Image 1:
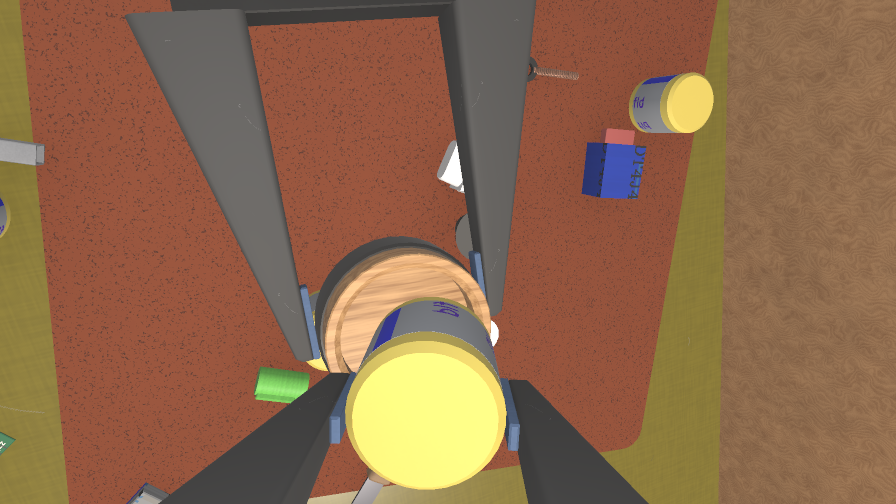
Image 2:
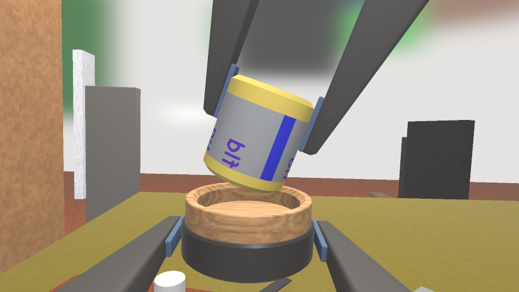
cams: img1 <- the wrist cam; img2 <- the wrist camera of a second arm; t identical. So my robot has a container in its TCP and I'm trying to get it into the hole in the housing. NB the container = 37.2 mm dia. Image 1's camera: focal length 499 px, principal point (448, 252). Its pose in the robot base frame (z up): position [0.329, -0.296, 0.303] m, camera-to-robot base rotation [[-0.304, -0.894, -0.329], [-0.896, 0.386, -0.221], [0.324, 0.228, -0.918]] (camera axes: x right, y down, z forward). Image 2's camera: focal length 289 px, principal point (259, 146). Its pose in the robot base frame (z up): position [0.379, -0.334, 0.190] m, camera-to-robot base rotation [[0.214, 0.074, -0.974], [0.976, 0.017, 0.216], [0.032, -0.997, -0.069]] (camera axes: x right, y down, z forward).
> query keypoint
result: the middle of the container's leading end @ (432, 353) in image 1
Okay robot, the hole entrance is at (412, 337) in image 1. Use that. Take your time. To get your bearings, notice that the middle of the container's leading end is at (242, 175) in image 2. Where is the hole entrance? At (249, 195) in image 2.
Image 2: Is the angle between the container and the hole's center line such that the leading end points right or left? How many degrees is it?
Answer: 18° left
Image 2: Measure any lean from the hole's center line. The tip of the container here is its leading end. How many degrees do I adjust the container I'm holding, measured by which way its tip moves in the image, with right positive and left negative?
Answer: 18°
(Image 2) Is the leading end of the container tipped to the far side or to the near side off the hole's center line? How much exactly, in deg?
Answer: 5° to the far side
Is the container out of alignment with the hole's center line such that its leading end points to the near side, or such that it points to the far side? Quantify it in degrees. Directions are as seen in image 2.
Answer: 5° to the far side
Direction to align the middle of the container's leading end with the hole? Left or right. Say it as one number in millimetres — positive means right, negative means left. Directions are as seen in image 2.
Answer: 3.5
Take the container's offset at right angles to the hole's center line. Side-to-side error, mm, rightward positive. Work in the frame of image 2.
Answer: -3.5 mm
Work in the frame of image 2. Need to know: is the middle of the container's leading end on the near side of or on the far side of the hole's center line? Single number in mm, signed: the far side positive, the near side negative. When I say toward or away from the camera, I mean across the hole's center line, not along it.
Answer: 3.2
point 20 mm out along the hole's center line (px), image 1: (430, 363)
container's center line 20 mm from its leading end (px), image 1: (429, 382)
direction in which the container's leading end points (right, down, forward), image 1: [0.01, -0.18, 0.98]
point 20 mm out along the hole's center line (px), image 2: (250, 150)
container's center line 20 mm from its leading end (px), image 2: (257, 134)
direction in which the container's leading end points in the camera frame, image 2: [-0.35, 0.92, 0.16]
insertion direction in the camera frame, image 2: [-0.04, 0.99, 0.09]
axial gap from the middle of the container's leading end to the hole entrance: 8.1 mm
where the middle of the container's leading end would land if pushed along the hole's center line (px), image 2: (241, 193)
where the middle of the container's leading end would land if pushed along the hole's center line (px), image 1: (424, 343)
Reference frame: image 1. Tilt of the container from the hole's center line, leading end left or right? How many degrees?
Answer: 19° right
